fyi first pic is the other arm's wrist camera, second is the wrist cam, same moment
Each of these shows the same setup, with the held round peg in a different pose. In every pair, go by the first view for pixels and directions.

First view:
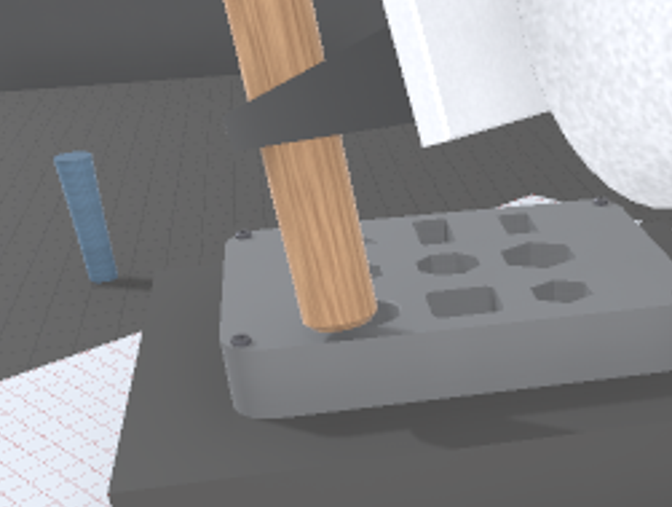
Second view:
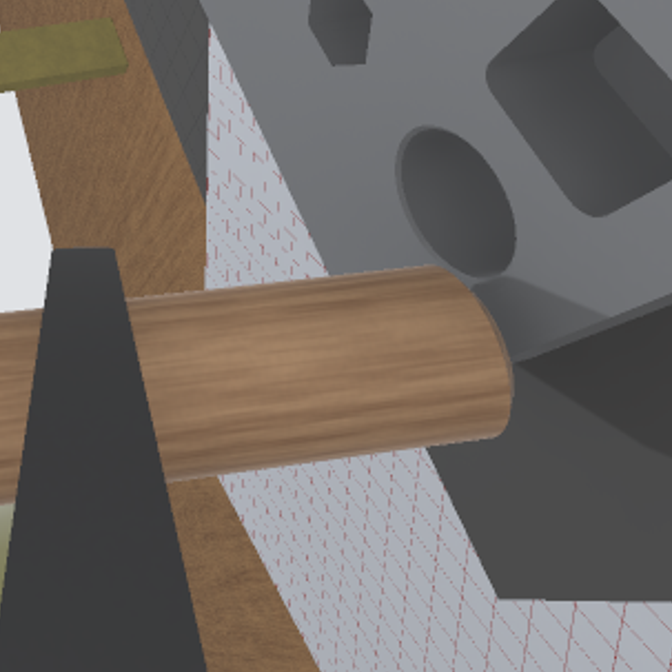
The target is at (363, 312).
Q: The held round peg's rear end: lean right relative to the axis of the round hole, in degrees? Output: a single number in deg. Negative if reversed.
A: -5
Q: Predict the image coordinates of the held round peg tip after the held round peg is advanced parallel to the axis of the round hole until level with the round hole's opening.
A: (344, 337)
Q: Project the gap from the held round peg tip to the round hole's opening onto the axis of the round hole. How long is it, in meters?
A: 0.0037 m

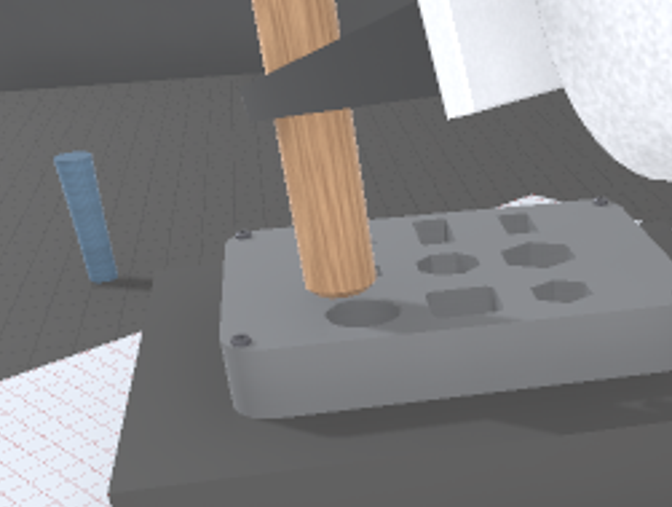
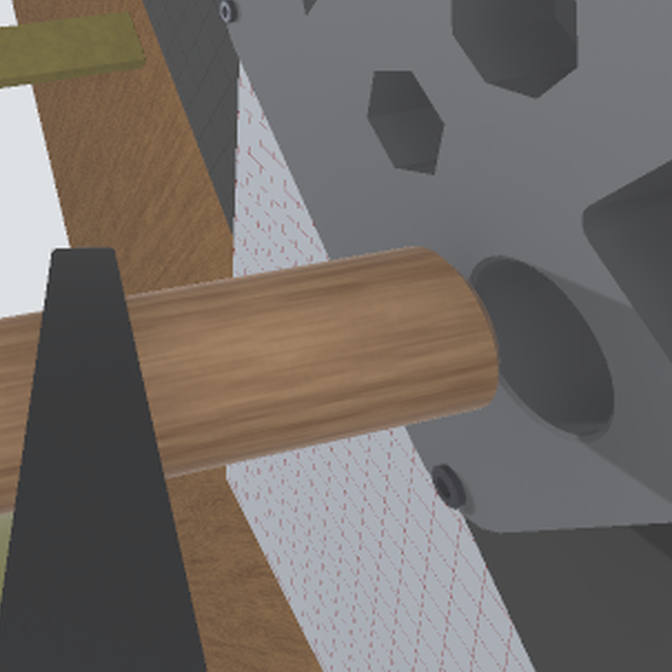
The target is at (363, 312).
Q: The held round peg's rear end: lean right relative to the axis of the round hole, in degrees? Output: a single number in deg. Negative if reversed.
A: -2
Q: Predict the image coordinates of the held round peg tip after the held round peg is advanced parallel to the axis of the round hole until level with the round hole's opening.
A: (344, 307)
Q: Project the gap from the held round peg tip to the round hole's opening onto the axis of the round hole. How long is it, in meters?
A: 0.0051 m
